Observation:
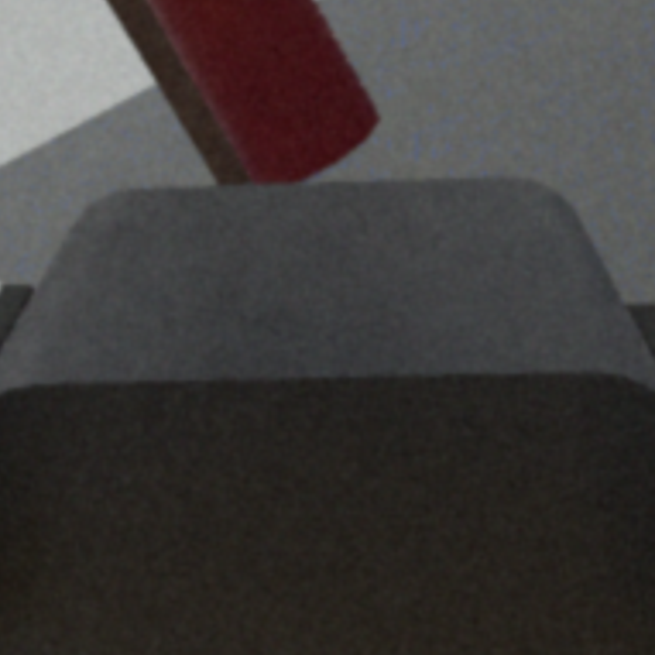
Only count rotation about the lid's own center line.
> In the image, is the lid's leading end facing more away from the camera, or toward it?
Away
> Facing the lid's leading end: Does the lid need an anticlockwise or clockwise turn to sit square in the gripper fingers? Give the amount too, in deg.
3° anticlockwise
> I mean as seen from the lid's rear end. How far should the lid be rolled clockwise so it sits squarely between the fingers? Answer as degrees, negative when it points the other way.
3
